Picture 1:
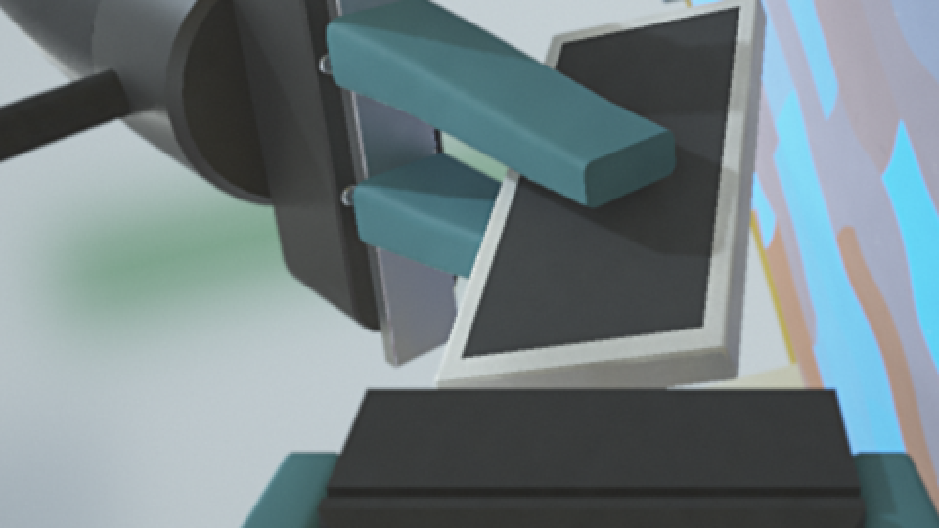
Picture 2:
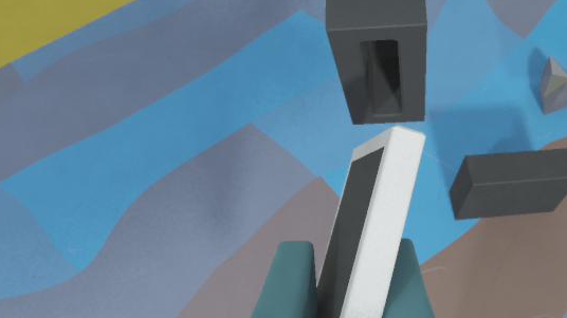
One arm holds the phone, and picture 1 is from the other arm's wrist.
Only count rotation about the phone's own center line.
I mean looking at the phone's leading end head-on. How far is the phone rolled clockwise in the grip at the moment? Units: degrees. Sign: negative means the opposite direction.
-13
